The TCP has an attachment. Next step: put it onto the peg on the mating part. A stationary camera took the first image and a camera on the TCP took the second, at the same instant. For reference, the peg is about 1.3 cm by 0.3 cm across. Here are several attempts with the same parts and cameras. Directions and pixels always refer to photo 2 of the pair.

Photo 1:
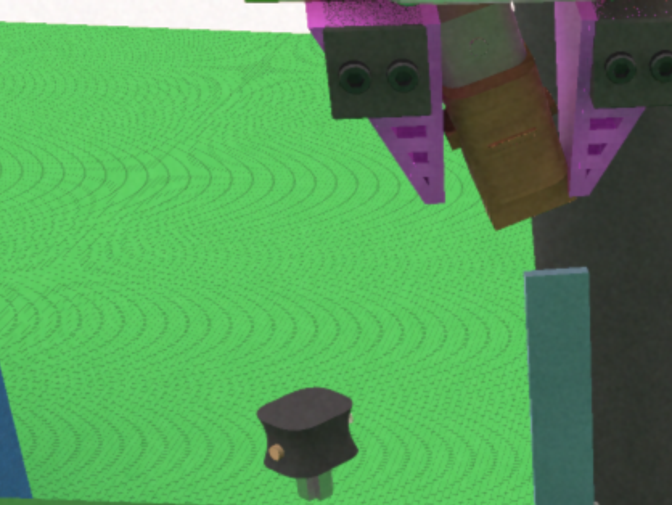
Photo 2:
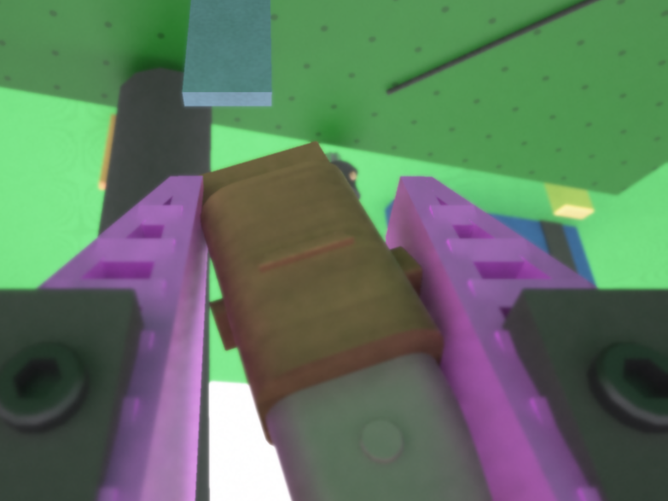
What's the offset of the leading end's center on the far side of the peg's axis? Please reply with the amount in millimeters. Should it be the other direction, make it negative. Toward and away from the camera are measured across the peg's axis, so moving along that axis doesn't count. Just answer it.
-0.3
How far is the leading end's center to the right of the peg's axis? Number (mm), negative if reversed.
4.5
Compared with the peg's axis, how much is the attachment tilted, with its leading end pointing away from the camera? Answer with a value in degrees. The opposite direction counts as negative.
16
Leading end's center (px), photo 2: (257, 178)

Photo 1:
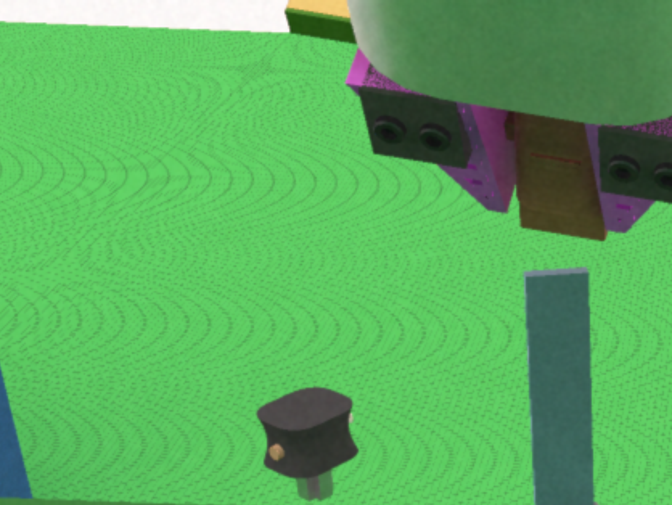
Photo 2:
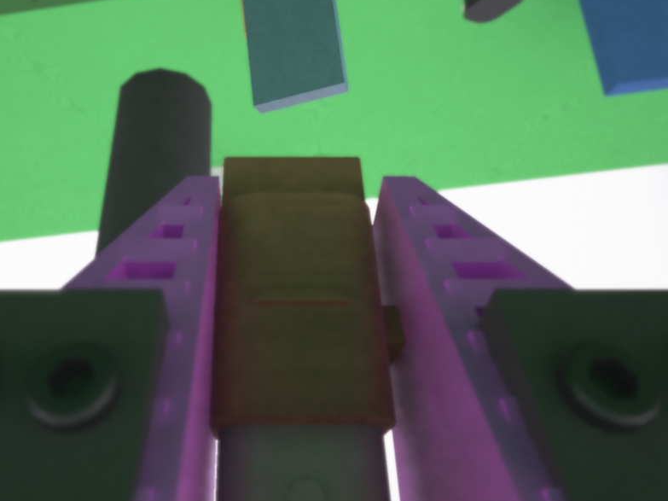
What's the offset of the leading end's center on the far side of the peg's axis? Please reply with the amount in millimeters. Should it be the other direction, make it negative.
-1.1
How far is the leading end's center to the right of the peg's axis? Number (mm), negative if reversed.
-2.5
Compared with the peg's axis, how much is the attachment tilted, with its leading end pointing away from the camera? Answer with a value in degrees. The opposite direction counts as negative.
18
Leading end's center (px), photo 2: (290, 171)

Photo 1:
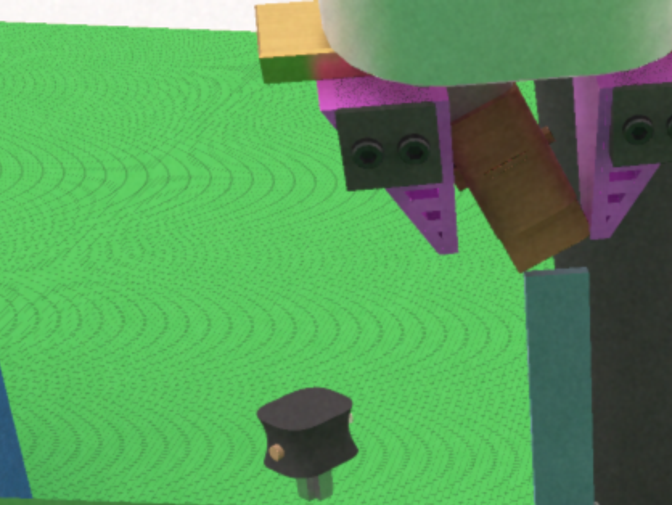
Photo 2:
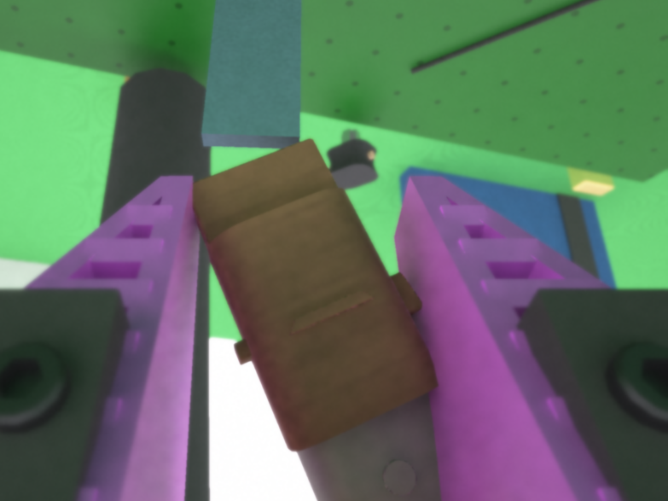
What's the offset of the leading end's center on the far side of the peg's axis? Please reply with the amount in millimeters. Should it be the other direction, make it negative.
-0.1
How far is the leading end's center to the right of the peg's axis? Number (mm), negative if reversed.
0.0
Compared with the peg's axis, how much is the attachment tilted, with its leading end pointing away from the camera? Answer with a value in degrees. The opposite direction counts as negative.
-6
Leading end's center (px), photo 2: (249, 172)

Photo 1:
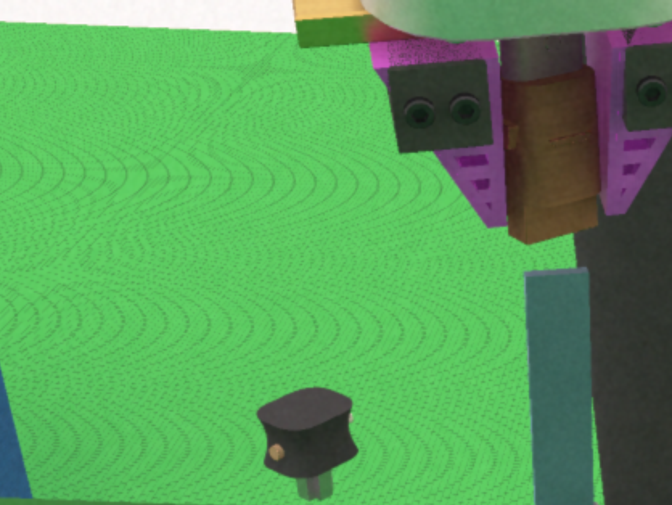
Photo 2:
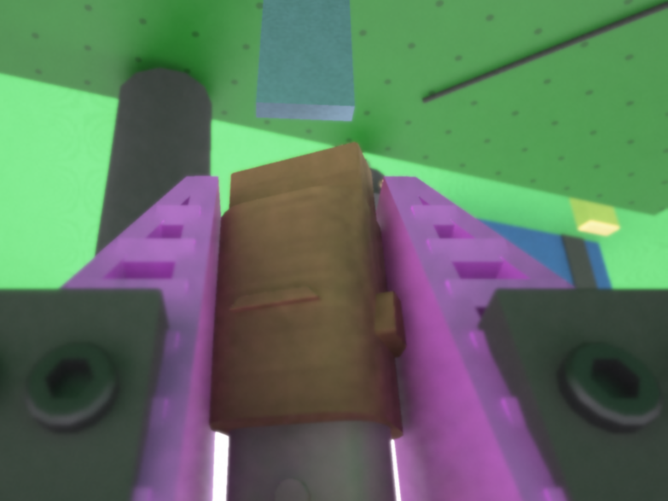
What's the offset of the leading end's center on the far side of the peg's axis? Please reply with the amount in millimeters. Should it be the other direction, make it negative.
3.3
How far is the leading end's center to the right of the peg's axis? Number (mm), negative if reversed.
-0.4
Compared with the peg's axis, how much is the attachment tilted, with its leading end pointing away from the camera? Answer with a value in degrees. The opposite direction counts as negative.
0
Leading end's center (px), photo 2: (300, 171)

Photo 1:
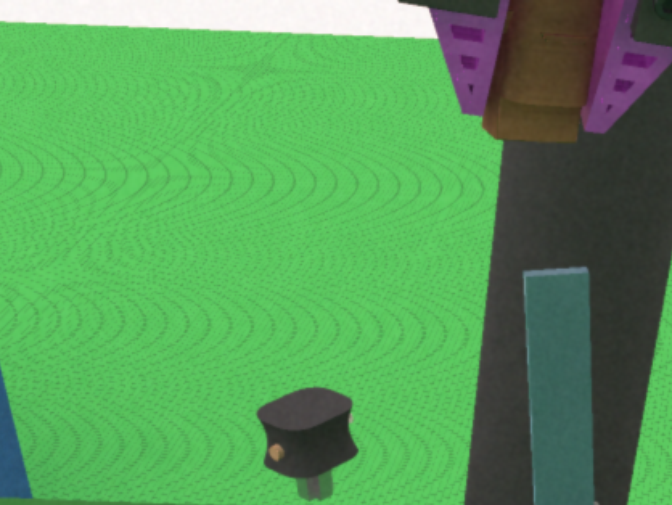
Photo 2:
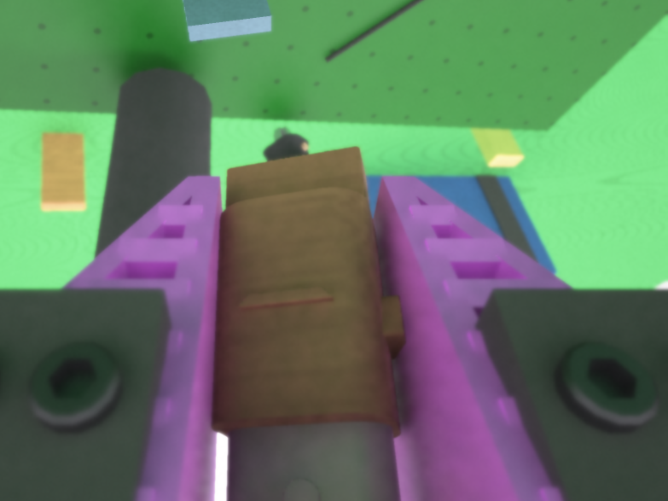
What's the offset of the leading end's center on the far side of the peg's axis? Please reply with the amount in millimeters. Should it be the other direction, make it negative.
1.2
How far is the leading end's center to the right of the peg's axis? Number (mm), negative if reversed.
4.2
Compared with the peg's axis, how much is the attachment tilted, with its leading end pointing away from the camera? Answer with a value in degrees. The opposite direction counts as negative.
2
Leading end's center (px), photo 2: (296, 171)
